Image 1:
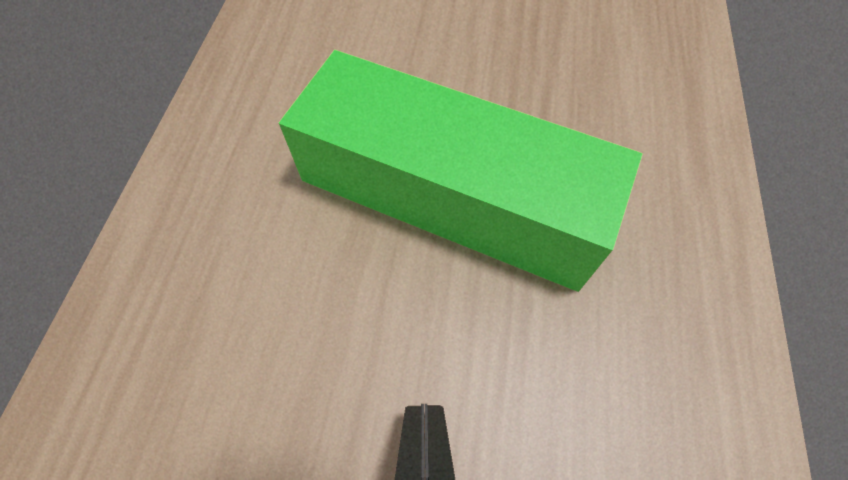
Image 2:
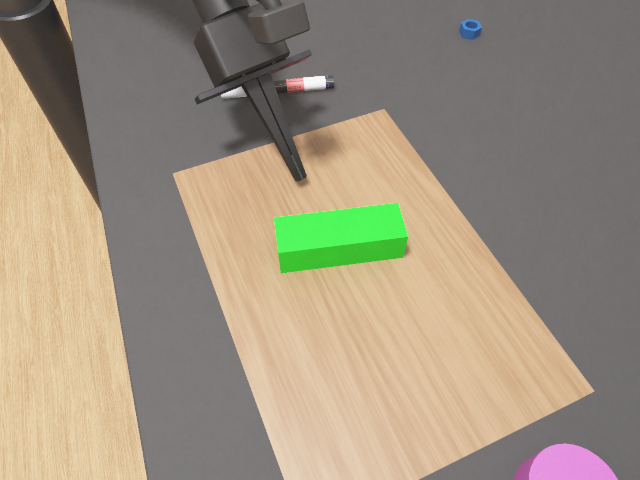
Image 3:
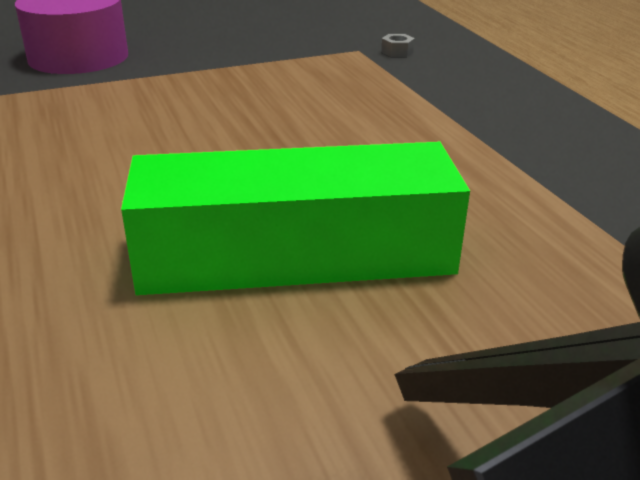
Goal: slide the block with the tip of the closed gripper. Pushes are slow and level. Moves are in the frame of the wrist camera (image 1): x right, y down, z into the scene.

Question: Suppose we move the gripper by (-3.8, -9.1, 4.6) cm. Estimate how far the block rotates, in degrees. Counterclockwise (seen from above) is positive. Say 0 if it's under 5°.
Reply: -12

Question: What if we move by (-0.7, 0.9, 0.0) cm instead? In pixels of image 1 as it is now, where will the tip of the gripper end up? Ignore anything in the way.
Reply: (403, 441)

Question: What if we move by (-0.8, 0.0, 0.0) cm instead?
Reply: (397, 413)

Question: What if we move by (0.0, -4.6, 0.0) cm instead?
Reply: (424, 267)
